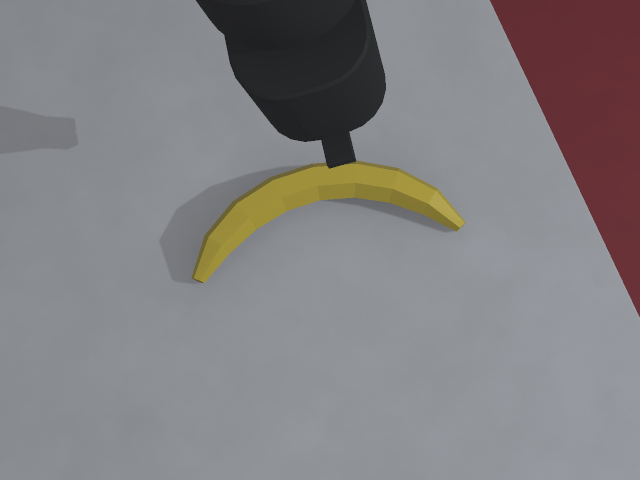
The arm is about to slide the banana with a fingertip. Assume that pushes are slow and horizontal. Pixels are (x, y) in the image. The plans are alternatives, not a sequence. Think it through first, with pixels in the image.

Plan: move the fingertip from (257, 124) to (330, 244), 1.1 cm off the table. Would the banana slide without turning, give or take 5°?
Center of mass: (319, 198)
Looking along the push, its line passes 1.0 cm right of the center of mass.
Pushing on the right turns it counterclockwise.
Answer: No.

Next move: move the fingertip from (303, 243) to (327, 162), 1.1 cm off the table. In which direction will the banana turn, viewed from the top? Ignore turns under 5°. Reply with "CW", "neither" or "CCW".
Center of mass: (319, 198)
Looking along the push, its line passes 0.2 cm left of the center of mass.
The fingertip meets that side 35° from head-on, so it slides along it, and the force ends up left of the center of mass.
That turns it clockwise.
Answer: CW
